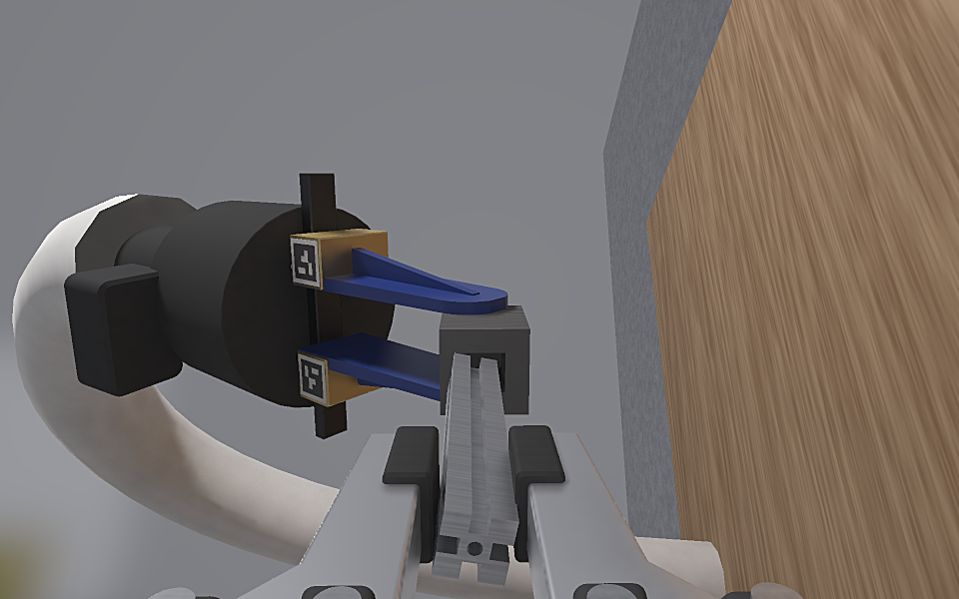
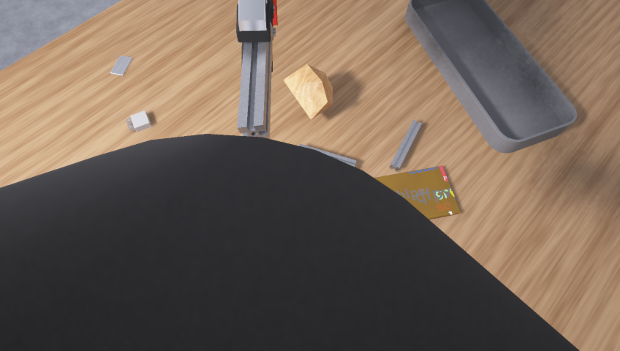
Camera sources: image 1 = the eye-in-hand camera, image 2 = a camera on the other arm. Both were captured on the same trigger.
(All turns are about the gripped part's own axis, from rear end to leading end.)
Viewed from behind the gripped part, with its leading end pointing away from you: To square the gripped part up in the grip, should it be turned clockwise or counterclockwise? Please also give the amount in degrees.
11° counterclockwise
